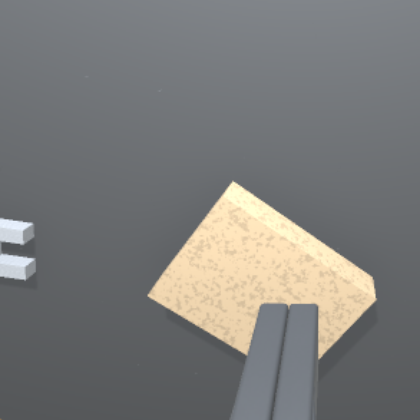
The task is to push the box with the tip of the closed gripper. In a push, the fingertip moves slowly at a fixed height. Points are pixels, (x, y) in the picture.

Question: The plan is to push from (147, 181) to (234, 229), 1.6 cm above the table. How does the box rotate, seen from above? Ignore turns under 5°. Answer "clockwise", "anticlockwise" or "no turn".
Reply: clockwise
